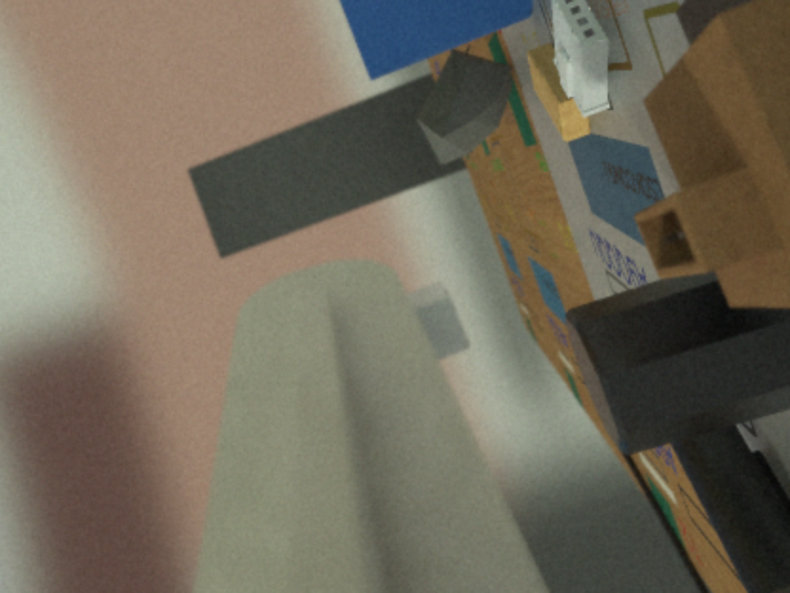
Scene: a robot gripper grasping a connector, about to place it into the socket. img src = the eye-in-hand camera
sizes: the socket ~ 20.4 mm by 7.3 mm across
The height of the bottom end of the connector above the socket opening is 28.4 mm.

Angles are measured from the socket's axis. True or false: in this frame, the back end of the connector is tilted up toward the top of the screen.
False

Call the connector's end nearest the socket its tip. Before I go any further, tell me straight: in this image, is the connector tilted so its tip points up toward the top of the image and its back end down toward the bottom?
Yes

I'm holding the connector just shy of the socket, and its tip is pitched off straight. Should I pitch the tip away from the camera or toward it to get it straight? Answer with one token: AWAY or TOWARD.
TOWARD

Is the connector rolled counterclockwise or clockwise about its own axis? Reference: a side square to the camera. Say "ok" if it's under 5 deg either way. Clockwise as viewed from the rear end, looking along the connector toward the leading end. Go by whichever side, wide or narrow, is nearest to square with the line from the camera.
Clockwise

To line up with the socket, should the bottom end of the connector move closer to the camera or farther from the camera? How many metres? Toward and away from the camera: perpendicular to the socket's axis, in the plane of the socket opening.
Farther, 0.005 m

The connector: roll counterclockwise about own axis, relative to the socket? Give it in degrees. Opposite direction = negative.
-8

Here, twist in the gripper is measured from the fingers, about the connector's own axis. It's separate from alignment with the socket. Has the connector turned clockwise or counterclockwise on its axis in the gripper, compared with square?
Counterclockwise

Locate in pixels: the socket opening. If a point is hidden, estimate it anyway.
(664, 240)

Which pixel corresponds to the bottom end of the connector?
(455, 311)

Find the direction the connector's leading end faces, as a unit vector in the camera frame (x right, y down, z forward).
[0.91, -0.38, -0.16]

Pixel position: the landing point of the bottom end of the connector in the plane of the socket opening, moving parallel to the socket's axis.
(673, 238)

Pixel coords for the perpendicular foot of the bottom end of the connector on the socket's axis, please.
(455, 310)

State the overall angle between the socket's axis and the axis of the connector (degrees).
3 deg
